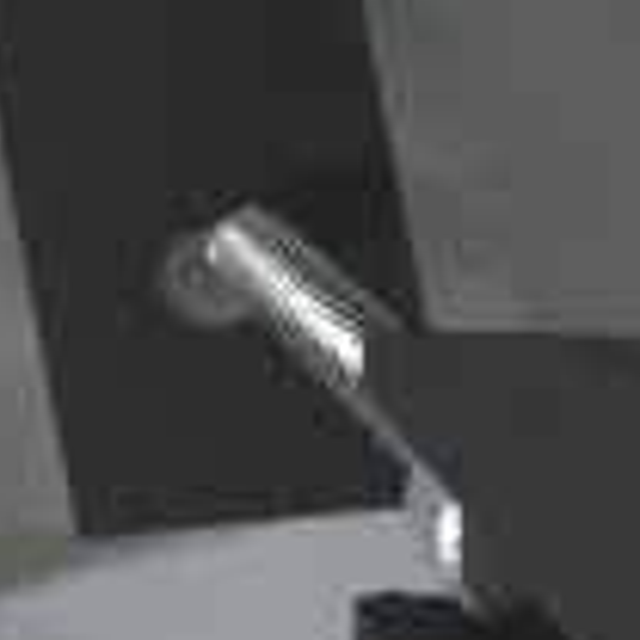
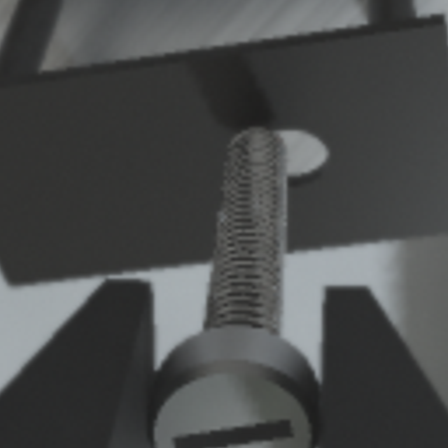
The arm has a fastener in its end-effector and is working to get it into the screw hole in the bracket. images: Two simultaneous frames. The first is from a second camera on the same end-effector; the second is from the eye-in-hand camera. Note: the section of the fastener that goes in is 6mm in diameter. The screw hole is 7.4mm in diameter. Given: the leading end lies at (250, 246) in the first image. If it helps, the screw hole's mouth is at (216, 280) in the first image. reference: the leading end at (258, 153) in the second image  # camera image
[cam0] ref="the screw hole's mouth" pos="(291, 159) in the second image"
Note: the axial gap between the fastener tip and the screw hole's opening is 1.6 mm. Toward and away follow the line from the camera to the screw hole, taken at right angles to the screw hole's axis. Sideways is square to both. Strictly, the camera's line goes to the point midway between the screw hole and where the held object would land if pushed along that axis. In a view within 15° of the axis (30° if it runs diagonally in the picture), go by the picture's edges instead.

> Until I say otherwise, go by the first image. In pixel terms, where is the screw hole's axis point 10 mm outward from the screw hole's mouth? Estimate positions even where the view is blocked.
(239, 337)
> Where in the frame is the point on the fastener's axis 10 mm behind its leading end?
(312, 306)
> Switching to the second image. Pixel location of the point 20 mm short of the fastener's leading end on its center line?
(247, 273)
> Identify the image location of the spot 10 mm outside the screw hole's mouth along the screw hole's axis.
(287, 232)
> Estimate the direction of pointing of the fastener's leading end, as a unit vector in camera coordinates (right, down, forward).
[-0.02, -0.38, 0.92]
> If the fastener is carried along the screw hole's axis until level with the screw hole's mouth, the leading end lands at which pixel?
(259, 142)
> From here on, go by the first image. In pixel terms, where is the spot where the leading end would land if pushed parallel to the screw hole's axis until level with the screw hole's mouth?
(246, 237)
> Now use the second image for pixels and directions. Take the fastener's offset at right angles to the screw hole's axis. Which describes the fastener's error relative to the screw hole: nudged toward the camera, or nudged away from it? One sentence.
It's nudged toward the camera.
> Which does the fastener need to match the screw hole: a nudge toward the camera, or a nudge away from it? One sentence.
It needs a nudge away from the camera.
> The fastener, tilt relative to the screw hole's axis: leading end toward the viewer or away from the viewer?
away
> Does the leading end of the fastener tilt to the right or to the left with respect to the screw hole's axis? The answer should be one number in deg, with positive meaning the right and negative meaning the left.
0
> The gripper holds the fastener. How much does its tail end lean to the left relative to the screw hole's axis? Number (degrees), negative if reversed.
0
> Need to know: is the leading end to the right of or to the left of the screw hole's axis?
left
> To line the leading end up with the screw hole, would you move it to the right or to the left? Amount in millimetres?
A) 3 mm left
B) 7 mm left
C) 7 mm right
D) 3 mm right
D
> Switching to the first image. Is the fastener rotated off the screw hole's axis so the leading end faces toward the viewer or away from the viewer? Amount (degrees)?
toward, 6°
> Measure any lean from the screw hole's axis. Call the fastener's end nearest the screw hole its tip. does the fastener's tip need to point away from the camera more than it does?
yes
